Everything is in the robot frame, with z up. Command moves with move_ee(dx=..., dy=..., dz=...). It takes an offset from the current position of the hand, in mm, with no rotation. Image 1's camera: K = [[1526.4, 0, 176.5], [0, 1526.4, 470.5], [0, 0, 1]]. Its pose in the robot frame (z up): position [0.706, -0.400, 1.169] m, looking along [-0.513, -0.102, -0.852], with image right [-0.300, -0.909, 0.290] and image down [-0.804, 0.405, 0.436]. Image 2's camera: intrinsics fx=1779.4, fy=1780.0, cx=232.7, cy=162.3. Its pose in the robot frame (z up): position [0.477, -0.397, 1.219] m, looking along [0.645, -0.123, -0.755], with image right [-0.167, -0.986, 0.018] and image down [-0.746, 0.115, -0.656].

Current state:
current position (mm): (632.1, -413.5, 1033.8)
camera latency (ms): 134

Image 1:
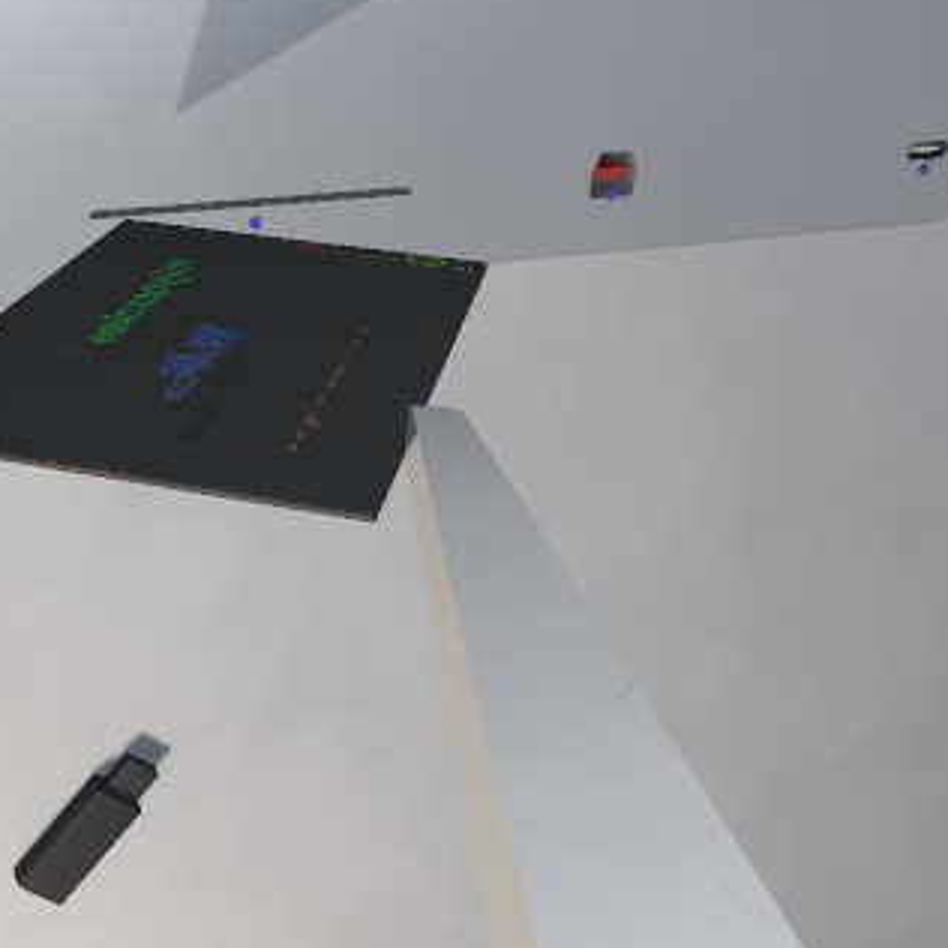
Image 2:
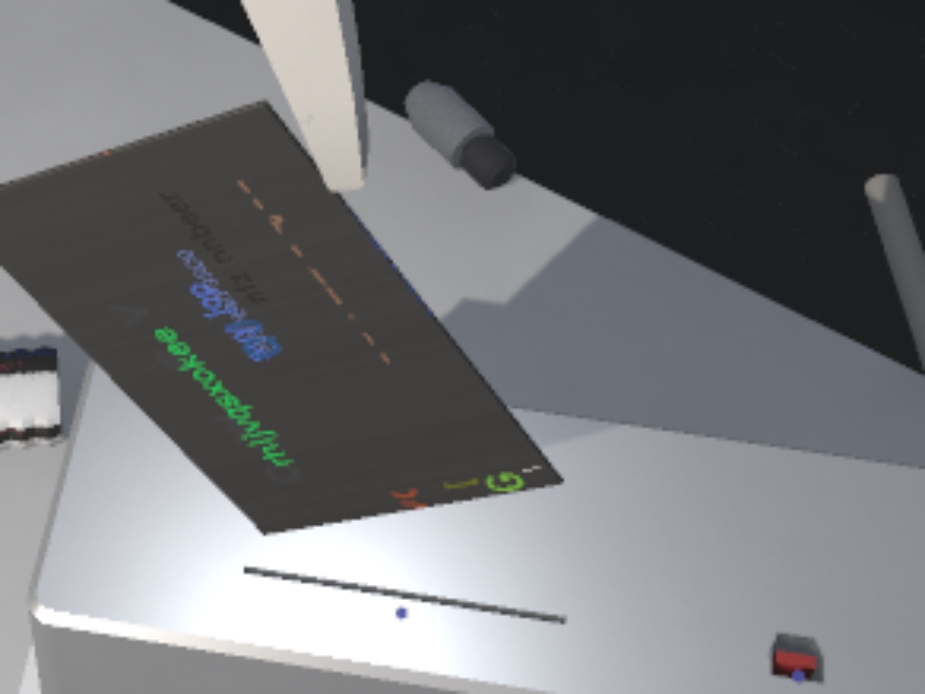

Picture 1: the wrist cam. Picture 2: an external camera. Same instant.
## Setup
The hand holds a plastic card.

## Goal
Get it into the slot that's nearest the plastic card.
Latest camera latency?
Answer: 134 ms
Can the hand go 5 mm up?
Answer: move_ee(dx=0.0, dy=0.0, dz=5.0)
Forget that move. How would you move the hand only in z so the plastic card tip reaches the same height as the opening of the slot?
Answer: move_ee(dx=0.0, dy=0.0, dz=-25.1)
